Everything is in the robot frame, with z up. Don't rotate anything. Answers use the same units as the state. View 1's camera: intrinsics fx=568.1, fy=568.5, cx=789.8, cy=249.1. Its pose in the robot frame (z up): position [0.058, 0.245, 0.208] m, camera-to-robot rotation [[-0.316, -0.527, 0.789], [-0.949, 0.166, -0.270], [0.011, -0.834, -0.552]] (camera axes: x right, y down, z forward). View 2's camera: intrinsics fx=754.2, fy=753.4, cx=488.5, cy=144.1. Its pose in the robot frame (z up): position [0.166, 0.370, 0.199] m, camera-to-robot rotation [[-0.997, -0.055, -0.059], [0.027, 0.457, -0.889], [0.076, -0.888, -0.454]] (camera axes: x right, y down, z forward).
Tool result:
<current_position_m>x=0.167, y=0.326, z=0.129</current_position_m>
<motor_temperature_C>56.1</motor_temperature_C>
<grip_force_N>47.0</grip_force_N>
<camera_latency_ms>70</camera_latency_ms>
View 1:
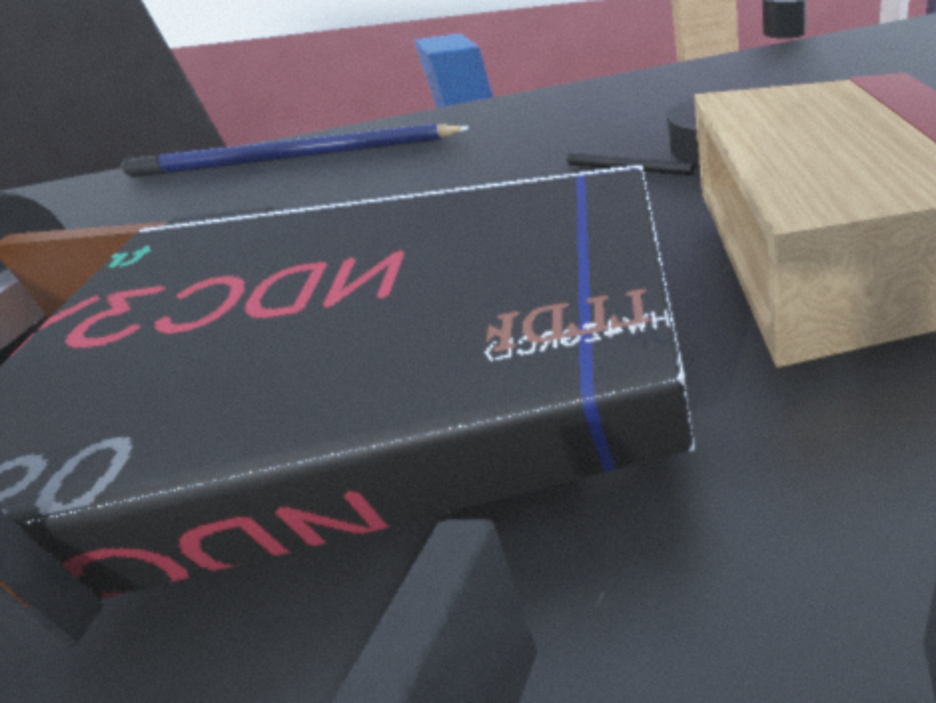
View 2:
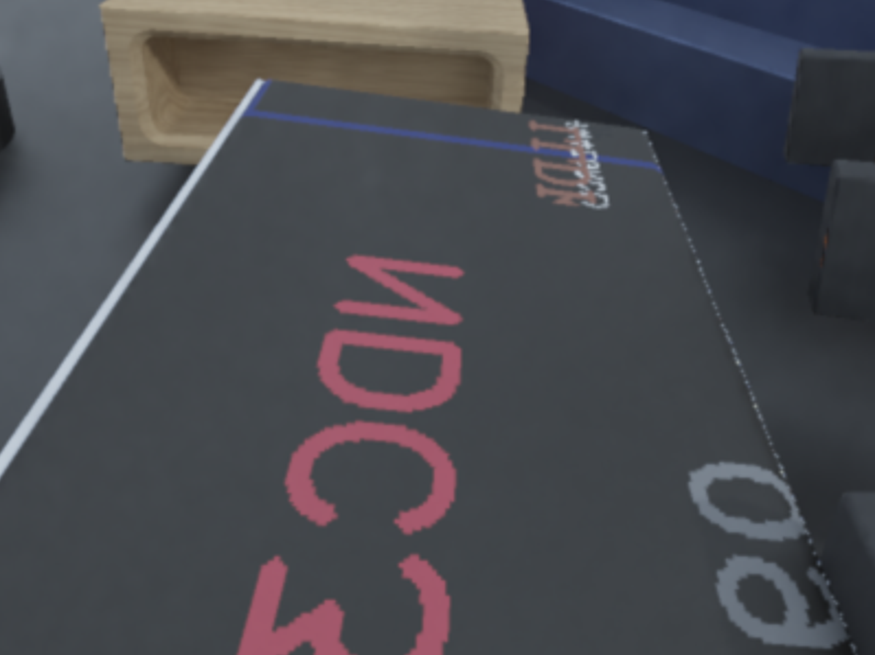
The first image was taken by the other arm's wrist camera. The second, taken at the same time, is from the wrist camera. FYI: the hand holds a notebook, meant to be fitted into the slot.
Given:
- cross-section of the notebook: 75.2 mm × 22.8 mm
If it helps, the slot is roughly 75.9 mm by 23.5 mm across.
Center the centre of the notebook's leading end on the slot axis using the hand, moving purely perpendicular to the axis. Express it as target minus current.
x=0.029, y=0.000, z=0.000
